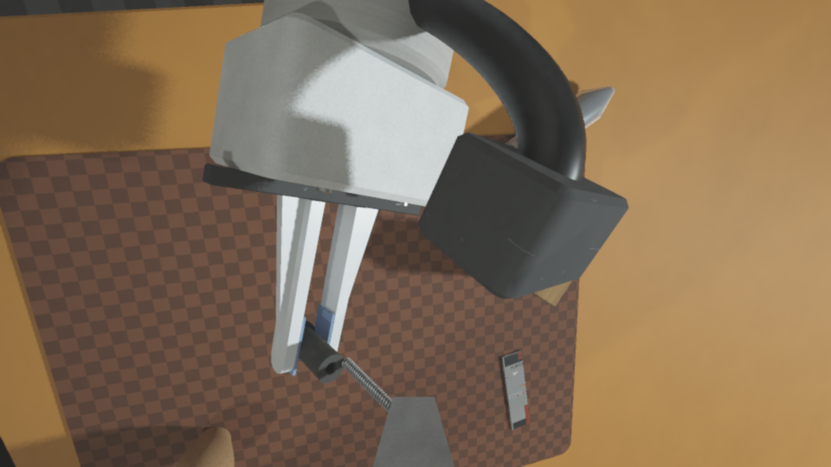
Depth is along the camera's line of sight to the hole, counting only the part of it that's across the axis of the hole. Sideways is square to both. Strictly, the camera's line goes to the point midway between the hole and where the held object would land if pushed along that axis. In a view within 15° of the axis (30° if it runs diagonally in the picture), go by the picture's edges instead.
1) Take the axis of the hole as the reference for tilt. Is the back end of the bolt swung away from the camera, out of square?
Yes
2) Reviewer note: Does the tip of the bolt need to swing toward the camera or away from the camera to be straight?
The tip needs to swing 6° away from the camera.
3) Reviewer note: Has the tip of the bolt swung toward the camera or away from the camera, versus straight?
The tip has swung 6° toward the camera.
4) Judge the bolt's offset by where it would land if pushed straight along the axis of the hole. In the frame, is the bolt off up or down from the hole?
up
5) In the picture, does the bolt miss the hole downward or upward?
It misses upward in the picture.
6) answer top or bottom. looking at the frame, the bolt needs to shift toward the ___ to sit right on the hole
bottom
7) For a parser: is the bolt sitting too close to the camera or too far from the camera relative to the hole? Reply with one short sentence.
It is too far from the camera.
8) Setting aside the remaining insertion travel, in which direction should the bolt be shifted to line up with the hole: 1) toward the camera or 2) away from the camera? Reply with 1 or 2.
1
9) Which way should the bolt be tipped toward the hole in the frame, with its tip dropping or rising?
dropping
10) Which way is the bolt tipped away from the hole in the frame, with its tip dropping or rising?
rising
